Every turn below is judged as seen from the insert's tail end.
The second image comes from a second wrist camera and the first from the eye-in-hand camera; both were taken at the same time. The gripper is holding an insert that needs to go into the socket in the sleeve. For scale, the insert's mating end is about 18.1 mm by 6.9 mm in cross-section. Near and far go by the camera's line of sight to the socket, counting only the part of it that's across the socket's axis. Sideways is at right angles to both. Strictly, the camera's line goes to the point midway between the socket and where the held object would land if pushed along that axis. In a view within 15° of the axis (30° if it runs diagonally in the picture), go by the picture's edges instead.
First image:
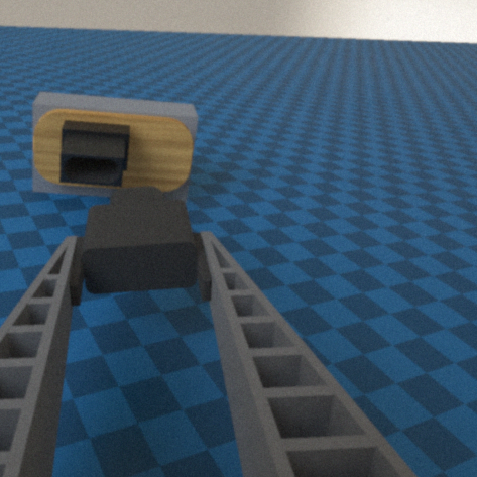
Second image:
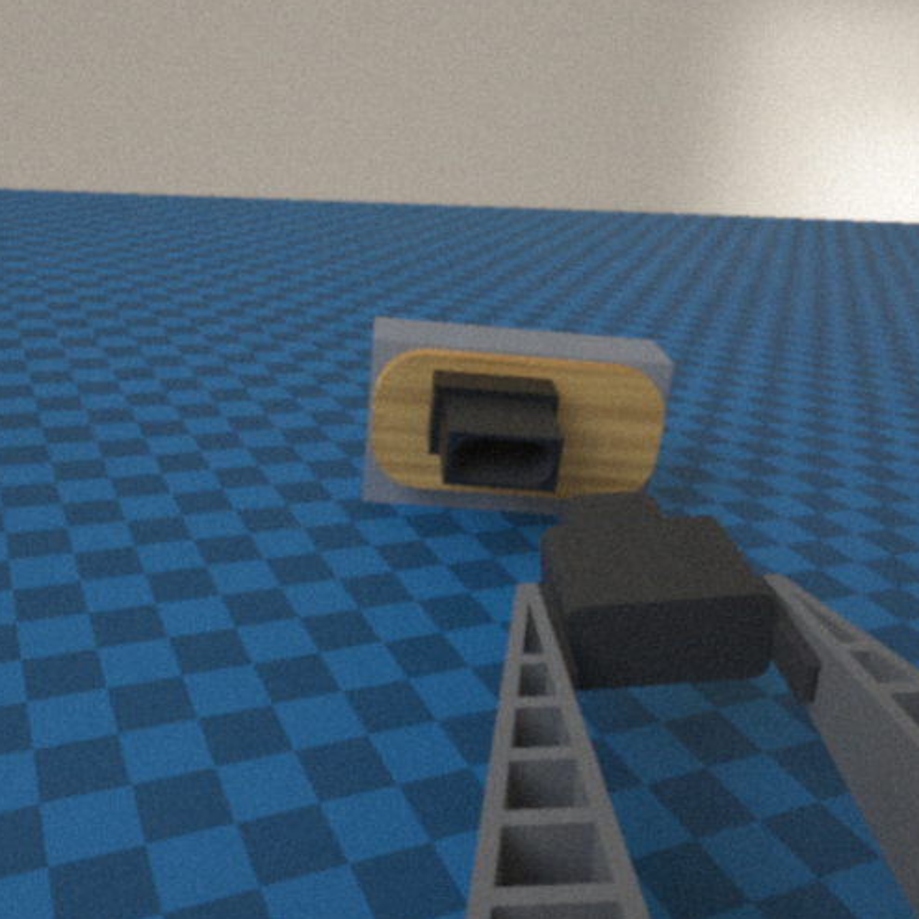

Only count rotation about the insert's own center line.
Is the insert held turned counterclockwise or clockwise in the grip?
counterclockwise
